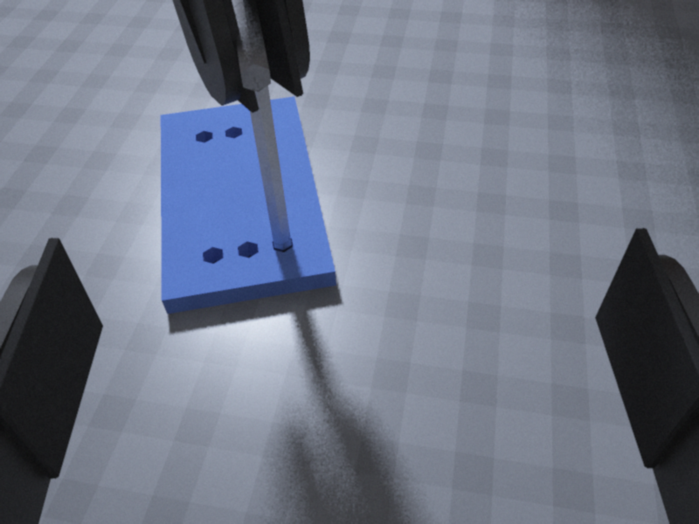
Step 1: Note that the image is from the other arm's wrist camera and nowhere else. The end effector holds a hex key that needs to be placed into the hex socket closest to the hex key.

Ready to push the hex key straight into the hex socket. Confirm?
Yes. It's lined up and straight, so slide it straight in.
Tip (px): (282, 243)
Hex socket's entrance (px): (282, 244)
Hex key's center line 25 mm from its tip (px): (270, 171)
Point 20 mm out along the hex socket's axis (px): (273, 188)

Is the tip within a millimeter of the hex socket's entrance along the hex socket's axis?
Yes
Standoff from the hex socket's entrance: 0.2 mm
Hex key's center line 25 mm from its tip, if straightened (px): (270, 171)
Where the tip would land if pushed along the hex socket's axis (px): (282, 243)
